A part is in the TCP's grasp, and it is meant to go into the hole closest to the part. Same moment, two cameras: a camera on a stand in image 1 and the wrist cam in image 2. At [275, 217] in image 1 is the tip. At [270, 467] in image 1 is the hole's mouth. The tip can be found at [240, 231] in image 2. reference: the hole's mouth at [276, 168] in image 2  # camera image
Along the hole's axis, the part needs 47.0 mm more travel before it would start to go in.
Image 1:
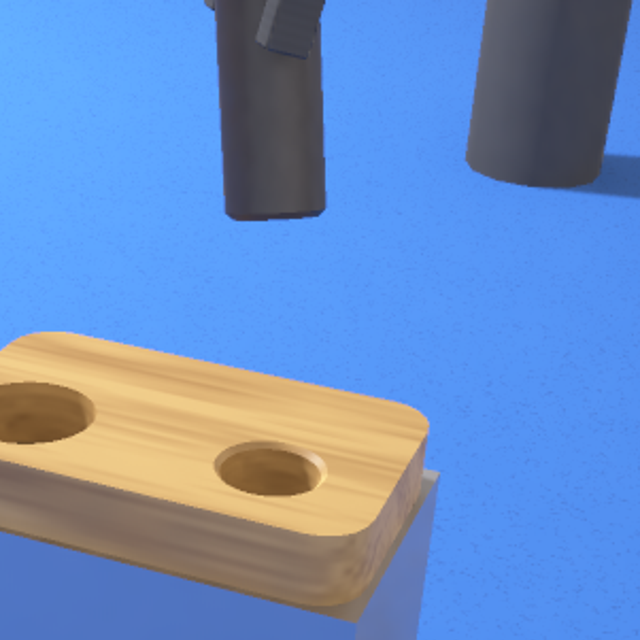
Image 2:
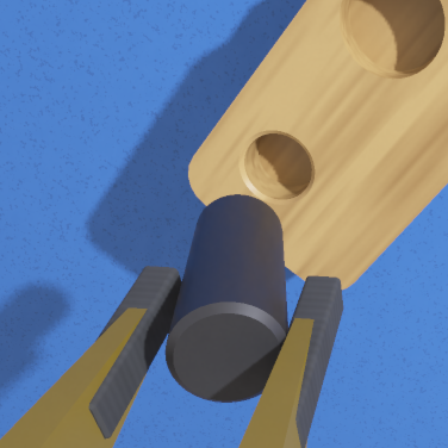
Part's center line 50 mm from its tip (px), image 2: [228, 355]
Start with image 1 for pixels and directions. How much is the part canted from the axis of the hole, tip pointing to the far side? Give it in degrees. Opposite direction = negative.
-16
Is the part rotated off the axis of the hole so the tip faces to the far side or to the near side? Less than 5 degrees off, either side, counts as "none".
Near side
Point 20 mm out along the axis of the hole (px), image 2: [253, 191]
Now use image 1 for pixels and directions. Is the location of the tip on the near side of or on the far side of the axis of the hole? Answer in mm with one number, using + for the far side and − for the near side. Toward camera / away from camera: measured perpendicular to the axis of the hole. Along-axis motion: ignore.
5.5
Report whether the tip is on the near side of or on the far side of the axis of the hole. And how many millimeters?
Far side, 5.5 mm
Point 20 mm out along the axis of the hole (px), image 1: [277, 371]
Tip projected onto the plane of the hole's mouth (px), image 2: [297, 169]
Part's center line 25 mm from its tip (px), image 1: [269, 68]
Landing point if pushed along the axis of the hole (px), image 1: [259, 453]
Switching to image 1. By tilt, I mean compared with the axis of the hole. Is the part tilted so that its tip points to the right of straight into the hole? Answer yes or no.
yes
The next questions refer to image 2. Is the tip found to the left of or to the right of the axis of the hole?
Right
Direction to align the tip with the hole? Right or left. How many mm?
Left, 5.9 mm
